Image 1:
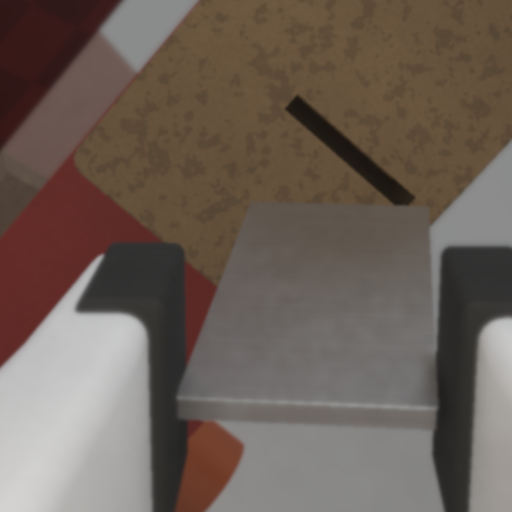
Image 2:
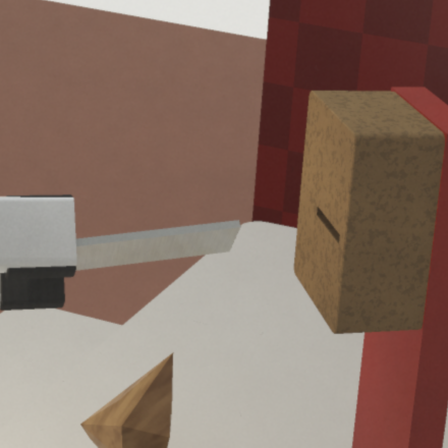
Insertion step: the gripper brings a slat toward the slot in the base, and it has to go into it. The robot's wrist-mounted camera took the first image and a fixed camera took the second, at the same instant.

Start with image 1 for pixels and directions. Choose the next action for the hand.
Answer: Swing the slat's rear end 4 degrees to the right and 4 degrees toward the top of the picture, pivoting on its leading end. Twist it 41 degrees clockwise, as seen from its rear end. Move the slat 3 mm to the right and 3 mm toward the top of the picture. Then slide it straight in.

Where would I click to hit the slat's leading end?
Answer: (339, 211)

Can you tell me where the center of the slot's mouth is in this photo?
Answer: (350, 153)

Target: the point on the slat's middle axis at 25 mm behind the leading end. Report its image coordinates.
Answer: (330, 267)

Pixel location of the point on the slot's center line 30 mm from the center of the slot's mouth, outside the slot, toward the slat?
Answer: (356, 190)

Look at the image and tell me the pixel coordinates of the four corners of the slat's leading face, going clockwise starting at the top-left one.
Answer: (251, 201), (428, 206), (428, 222), (251, 217)

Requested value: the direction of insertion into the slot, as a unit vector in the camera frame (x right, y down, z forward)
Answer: [0.02, -0.30, 0.95]

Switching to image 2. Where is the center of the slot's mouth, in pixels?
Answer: (327, 224)

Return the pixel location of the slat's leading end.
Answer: (234, 236)

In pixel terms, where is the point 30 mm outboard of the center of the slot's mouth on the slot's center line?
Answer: (245, 226)

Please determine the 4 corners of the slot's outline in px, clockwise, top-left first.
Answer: (317, 205), (339, 234), (338, 244), (316, 214)

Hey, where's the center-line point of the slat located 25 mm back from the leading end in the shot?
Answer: (162, 244)

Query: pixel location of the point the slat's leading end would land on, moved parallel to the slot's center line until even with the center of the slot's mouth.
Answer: (326, 233)

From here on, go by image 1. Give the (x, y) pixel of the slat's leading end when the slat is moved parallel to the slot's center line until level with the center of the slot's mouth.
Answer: (335, 167)
